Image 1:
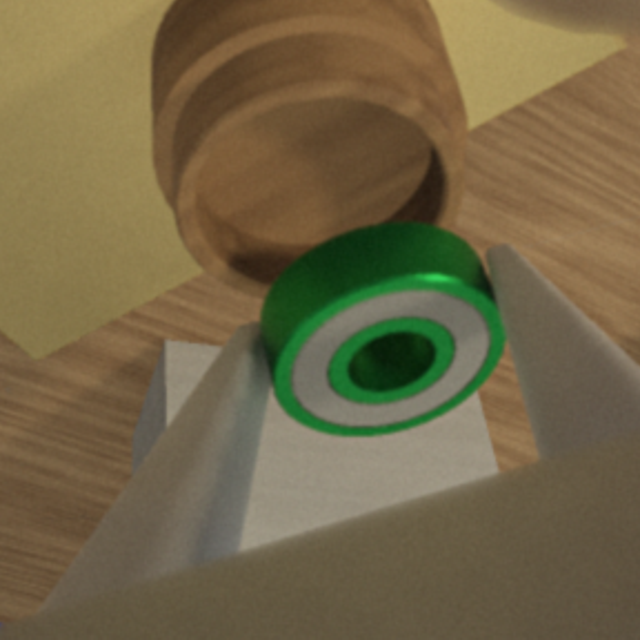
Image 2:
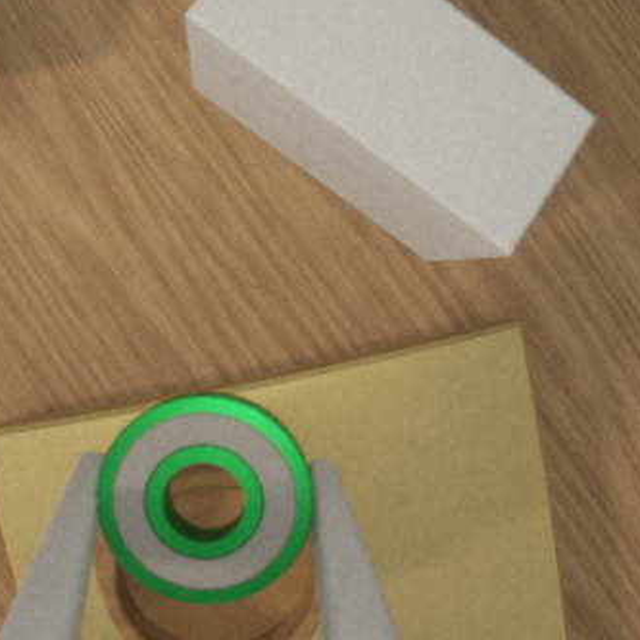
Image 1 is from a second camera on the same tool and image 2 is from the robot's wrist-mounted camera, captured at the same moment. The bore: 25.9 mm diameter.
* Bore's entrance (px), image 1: (321,202)
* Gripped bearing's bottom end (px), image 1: (374,306)
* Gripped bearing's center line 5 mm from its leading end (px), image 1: (385,342)
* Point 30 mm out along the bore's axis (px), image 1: (360,432)
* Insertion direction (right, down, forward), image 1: [-0.16, -0.60, 0.79]
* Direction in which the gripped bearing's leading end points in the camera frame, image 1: [-0.25, -0.63, 0.74]
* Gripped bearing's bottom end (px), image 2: (208,491)
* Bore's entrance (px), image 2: (216,582)
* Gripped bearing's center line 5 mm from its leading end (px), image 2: (205,498)
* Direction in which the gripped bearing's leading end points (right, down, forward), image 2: [0.05, 0.19, 0.98]
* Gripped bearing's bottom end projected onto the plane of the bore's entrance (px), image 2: (208,484)
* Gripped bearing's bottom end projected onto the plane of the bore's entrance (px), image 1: (370,284)
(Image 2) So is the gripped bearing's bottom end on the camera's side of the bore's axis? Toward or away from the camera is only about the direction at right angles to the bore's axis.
Yes
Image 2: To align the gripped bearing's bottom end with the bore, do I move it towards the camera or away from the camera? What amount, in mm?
13.5 mm away
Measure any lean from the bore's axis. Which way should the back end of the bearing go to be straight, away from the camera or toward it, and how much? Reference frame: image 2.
Away from the camera, 5 degrees.
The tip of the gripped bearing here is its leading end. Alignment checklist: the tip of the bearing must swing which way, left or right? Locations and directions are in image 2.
left
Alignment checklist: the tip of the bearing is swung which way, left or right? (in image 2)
right
